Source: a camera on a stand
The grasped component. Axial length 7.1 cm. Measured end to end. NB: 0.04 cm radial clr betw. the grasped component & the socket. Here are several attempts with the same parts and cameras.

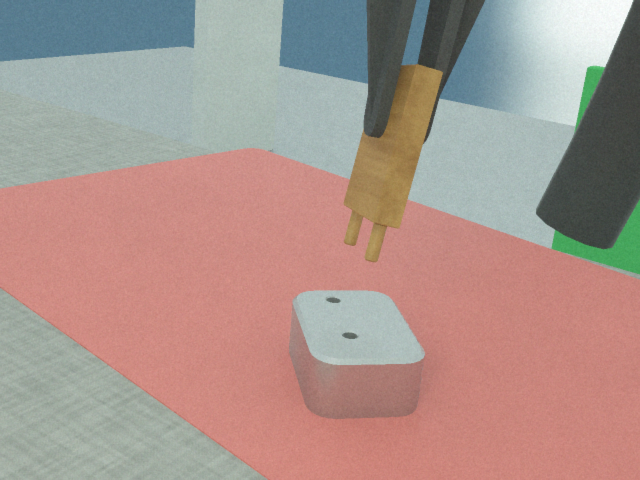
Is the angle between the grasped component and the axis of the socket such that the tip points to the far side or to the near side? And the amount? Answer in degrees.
13.5° to the near side

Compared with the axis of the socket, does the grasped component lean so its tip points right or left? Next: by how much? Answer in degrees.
9.1° left

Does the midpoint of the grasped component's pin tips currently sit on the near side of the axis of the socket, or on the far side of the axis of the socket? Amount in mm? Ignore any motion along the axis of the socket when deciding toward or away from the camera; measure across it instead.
3 mm to the far side

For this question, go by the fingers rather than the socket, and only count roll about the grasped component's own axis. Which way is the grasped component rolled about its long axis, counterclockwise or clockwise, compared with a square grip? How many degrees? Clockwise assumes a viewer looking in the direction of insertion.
0.1° counterclockwise

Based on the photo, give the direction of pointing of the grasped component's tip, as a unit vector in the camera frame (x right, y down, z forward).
[-0.26, 0.96, 0.13]

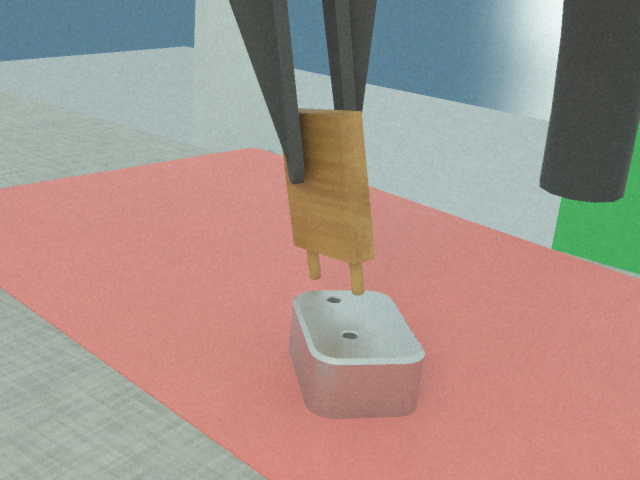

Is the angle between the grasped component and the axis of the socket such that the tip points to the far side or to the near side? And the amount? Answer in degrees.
5.0° to the near side

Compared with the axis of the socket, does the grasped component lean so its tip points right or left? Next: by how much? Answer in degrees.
11.2° right

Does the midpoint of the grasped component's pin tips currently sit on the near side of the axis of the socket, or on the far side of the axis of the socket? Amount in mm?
18 mm to the far side

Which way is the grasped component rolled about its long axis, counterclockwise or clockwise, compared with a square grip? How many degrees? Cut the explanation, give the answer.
23.1° counterclockwise

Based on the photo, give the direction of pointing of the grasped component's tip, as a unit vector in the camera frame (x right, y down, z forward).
[0.11, 0.96, 0.26]

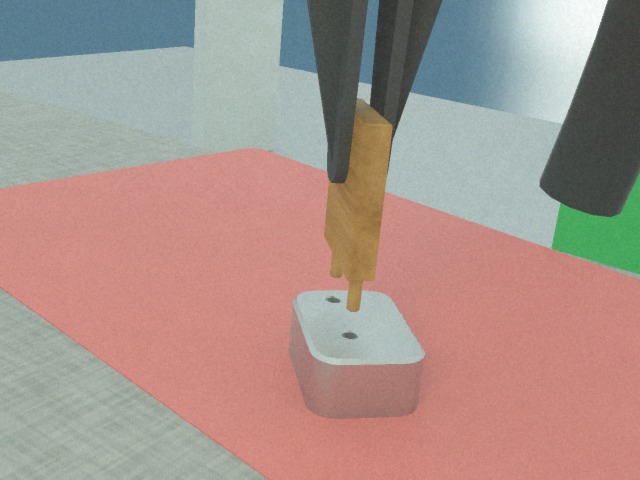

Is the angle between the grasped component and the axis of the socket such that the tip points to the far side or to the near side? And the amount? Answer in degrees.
0.0°

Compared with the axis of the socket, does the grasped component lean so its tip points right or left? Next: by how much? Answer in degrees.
0.0°

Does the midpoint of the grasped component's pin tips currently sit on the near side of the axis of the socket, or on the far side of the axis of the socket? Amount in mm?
0 mm

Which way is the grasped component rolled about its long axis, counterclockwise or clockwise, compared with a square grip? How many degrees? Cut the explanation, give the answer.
0.0°

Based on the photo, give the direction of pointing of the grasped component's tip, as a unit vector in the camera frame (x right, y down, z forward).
[-0.08, 0.93, 0.35]

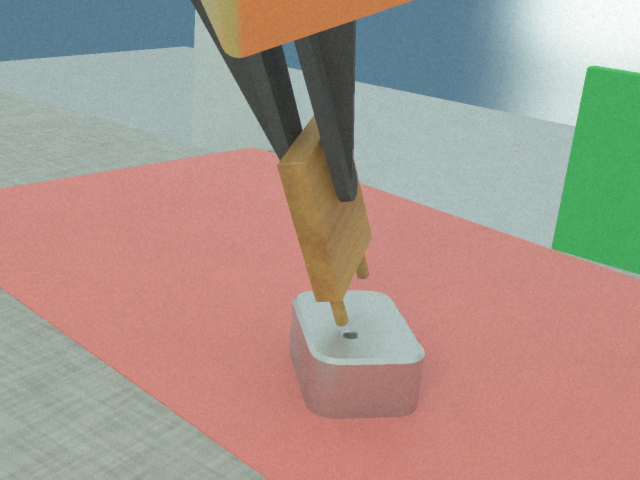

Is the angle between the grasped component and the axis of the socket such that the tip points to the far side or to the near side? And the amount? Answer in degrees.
10.9° to the far side

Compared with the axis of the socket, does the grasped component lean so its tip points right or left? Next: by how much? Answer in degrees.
17.2° right

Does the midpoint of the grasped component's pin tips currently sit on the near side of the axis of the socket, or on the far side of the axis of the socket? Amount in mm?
4 mm to the far side

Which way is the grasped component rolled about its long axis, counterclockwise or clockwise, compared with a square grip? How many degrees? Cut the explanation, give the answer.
6.5° clockwise

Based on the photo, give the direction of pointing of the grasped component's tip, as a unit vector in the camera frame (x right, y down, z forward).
[0.23, 0.84, 0.49]

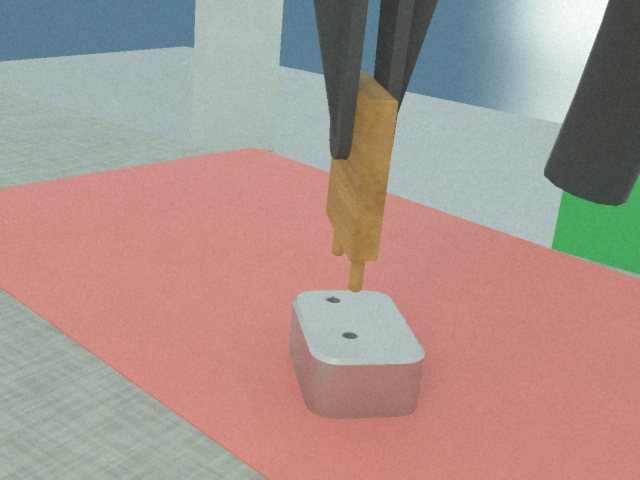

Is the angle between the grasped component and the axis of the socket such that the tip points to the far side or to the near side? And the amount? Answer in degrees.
2.7° to the far side

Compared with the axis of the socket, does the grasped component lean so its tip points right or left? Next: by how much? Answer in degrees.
0.6° left

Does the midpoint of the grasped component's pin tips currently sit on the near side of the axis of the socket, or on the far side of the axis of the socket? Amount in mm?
4 mm to the near side

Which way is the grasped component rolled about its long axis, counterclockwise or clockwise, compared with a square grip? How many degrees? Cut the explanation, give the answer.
0.0°

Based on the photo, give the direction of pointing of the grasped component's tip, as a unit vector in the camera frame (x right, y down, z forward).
[-0.09, 0.91, 0.40]

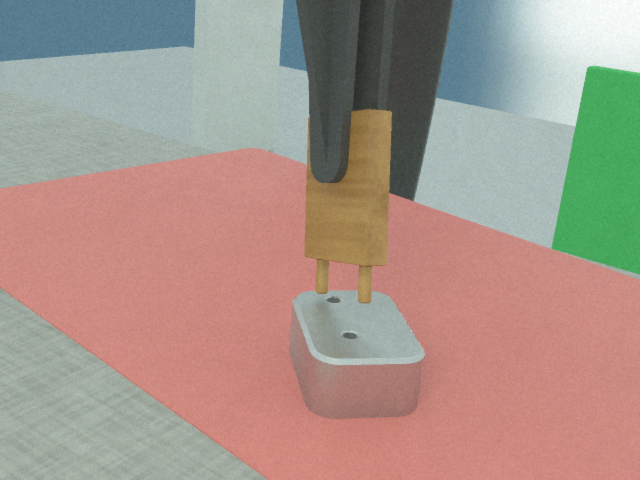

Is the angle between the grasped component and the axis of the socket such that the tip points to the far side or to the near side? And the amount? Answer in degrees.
17.6° to the near side

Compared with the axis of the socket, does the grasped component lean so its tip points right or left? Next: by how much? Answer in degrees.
4.1° right

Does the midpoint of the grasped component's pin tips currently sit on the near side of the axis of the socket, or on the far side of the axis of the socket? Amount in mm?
2 mm to the far side

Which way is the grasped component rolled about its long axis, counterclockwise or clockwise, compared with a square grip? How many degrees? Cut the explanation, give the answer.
8.9° clockwise

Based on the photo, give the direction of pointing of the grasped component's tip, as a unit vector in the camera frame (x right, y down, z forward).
[-0.03, 1.00, 0.05]
